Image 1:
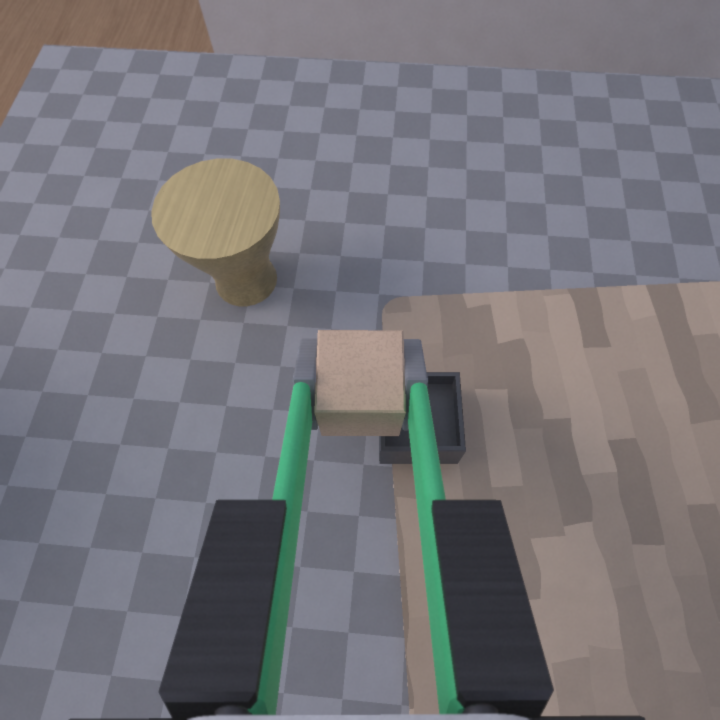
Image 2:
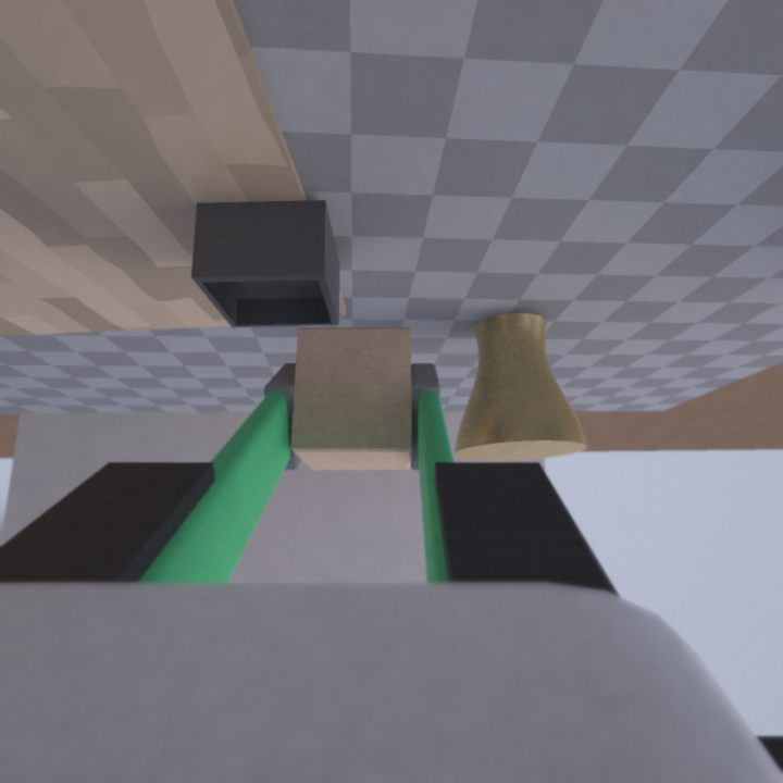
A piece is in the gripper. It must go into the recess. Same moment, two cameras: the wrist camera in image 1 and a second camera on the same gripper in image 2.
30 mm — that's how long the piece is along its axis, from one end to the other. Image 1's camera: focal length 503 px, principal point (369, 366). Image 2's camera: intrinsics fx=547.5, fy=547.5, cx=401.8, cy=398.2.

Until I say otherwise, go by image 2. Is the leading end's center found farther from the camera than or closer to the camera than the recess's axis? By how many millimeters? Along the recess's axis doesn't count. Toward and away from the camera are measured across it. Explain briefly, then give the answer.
Image 2: leading end at (358, 347), recess at (273, 304)
Image 1: leading end at (360, 399), recess at (421, 410)
Let g be the gap along the axis, d the offset away from image 2's camera, and s the offset to the right in image 2
s ≈ 22.2 mm
In image 2 it looks 9.2 mm out along the axis: 0.92 g + 0.4 d - 0.03 s = 9.2
In image 1 it looks -2.1 mm out along the axis: 0.33 g + 0.93 d - 0.12 s = -2.1
Solving: g = 12.4 mm, d = -3.8 mm
Answer: 3.8 mm closer

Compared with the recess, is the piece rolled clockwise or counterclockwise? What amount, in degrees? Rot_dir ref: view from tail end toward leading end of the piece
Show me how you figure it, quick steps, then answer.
Across its leading end, its midline runs from (309, 347) to (407, 347)
Matched to the recess, that would run from (309, 347) to (407, 347)
So it's rolled about 0°
Answer: 0°

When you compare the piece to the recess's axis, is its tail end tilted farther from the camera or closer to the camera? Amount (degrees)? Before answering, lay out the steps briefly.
If it were straight, the piece would be seen about 70° from end-on
It's seen about 68° from end-on
Its tail end leans 70 - 68 = 2° closer to the camera, so its leading end points farther from the camera
Answer: 2° closer
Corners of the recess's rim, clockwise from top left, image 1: (383, 376), (455, 376), (460, 446), (384, 446)
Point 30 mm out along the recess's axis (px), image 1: (429, 380)
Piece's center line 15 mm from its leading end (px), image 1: (360, 385)
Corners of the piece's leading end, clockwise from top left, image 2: (301, 327), (408, 327), (407, 364), (317, 364)
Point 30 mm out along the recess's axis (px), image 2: (269, 416)
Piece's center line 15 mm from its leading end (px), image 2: (357, 403)
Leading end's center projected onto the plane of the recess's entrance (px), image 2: (358, 302)
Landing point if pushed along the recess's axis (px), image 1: (361, 411)

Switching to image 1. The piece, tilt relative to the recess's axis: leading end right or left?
Left

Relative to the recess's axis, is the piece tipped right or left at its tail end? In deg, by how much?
2° right
